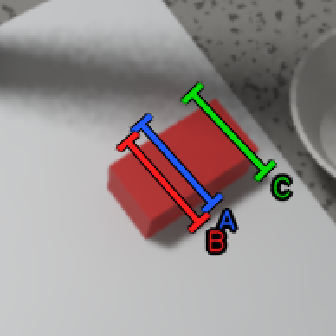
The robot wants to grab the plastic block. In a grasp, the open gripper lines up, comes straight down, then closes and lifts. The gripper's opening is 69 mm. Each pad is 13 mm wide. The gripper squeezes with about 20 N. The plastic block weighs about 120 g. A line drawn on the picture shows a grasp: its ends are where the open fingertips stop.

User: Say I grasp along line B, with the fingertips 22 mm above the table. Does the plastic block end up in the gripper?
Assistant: Yes
